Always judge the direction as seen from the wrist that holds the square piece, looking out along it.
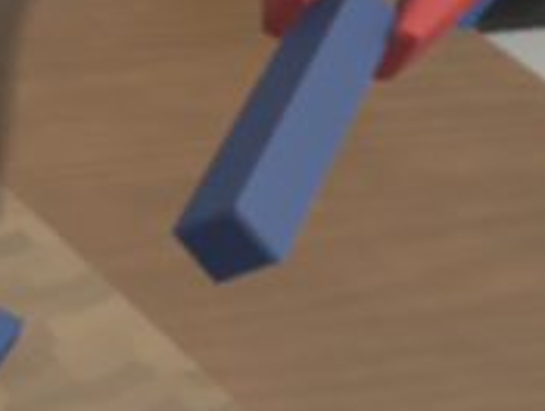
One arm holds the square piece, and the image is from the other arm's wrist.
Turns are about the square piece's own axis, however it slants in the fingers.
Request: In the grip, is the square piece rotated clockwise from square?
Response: no

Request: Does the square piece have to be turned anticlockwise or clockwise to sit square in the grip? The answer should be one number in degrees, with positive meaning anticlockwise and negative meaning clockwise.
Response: -29
